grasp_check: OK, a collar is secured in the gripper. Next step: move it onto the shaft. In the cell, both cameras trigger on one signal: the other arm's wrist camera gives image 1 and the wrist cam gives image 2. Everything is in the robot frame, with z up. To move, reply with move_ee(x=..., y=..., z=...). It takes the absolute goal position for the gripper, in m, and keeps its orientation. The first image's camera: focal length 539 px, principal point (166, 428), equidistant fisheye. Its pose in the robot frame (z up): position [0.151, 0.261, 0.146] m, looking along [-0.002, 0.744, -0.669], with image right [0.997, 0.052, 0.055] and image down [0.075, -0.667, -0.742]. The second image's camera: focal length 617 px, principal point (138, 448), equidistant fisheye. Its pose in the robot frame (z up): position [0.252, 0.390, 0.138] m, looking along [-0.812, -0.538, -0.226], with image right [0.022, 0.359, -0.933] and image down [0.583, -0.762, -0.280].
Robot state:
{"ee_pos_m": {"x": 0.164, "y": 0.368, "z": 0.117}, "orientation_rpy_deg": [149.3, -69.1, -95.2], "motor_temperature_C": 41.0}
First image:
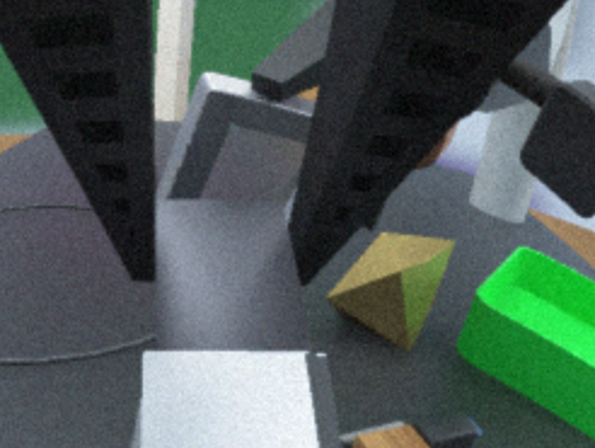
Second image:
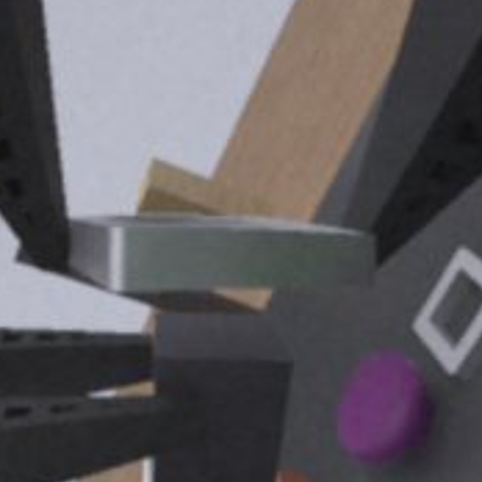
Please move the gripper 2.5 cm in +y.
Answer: move_ee(x=0.164, y=0.393, z=0.117)

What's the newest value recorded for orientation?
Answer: [149.3, -69.1, -95.2]
